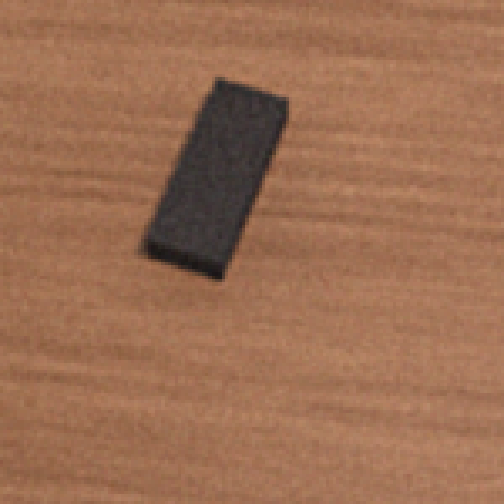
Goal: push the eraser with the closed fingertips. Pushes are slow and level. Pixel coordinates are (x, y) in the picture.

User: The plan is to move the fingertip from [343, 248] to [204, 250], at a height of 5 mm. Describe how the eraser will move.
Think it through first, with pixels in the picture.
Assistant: In the picture, it goes mostly left.
The center of mass is at [219, 177].
The push's line passes below the center of mass.
Pushing left, below the center of mass, turns it clockwise.
Answer: It slides, and turns clockwise by about 30° (seen from above).
